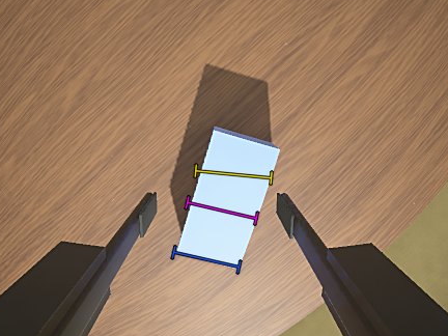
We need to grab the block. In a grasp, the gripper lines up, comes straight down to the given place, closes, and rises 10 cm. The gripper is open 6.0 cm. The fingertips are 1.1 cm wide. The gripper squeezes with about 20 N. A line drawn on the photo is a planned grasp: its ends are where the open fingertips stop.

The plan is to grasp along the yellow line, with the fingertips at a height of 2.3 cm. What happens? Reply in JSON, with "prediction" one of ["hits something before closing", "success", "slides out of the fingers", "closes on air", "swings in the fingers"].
{"prediction": "success"}
